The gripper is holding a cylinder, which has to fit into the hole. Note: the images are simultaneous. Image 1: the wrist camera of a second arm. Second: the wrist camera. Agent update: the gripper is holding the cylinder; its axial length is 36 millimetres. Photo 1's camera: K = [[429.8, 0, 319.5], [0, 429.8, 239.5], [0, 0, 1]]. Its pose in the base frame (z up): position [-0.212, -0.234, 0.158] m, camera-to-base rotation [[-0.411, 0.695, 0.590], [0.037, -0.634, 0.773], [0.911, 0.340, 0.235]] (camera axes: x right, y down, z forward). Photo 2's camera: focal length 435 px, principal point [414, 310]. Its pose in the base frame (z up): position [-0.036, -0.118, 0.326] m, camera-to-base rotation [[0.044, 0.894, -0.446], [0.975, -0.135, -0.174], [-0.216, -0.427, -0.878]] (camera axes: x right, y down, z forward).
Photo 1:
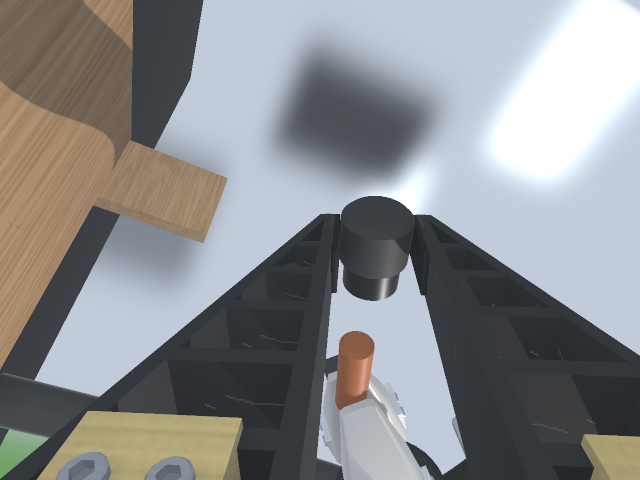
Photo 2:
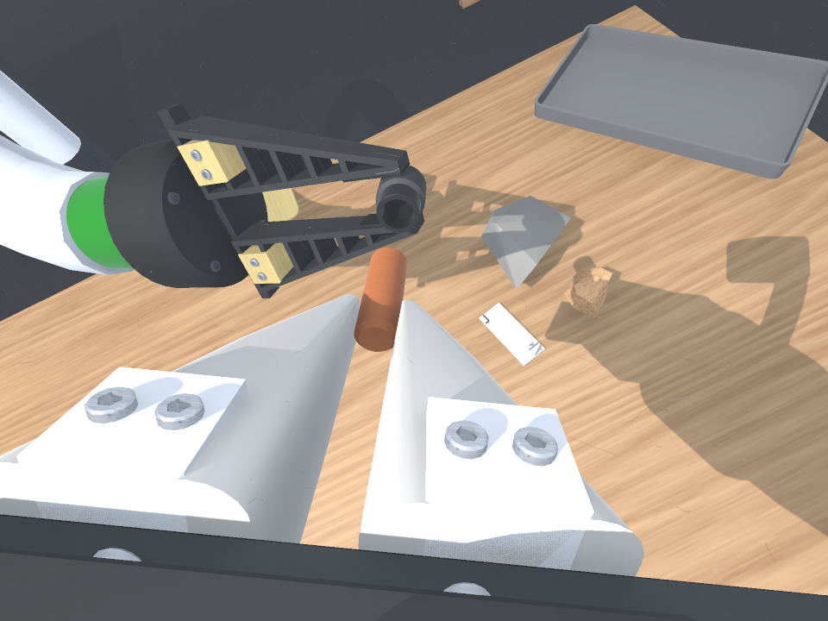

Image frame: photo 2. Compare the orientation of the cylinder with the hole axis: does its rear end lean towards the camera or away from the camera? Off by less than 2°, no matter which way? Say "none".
none

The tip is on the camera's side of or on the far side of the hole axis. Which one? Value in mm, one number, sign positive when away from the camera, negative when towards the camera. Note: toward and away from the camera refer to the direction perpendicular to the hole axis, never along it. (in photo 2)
2

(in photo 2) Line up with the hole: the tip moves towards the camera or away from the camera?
Towards

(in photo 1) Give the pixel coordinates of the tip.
[357, 342]

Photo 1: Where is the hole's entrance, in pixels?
[369, 281]

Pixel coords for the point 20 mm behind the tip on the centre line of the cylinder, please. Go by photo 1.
[353, 378]

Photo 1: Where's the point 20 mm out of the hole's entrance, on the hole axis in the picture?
[364, 327]

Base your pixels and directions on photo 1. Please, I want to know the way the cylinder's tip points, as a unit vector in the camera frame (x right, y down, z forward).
[0.02, -0.78, -0.63]

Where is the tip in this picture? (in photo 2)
[389, 260]

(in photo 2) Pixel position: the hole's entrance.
[397, 214]

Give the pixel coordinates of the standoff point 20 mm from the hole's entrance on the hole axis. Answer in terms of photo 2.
[392, 244]

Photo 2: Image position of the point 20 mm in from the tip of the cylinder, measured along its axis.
[382, 300]

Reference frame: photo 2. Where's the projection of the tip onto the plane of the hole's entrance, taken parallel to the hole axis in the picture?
[397, 219]

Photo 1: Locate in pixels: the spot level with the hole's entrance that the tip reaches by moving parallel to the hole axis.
[363, 283]
